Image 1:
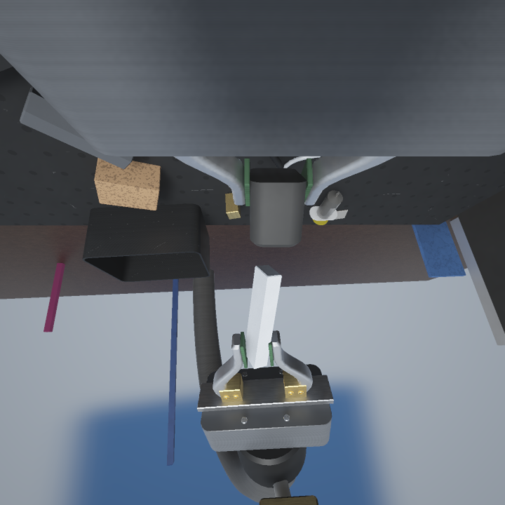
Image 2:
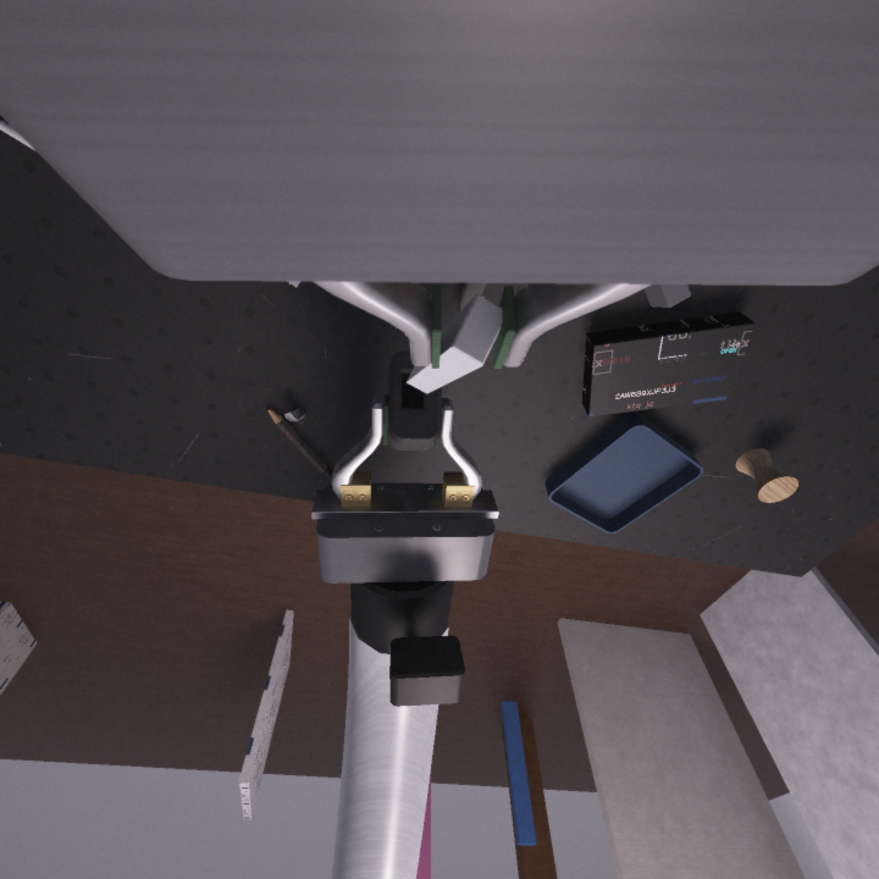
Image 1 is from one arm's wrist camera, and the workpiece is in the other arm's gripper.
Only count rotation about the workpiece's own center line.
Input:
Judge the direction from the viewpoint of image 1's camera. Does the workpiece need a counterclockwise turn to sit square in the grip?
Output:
no
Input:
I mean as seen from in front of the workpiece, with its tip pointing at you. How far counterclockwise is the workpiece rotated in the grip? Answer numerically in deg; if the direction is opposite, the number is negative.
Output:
27
